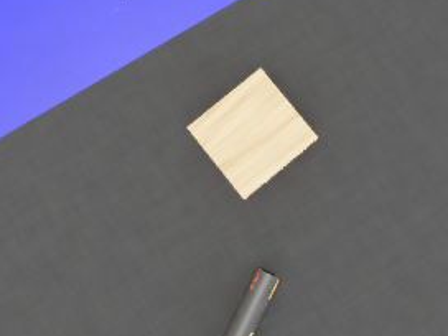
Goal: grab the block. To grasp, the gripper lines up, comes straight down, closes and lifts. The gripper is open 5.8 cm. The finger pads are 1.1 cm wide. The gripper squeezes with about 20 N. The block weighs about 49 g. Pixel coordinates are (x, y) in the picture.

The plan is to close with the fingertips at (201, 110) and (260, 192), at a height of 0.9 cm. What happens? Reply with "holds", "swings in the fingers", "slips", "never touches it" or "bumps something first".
holds
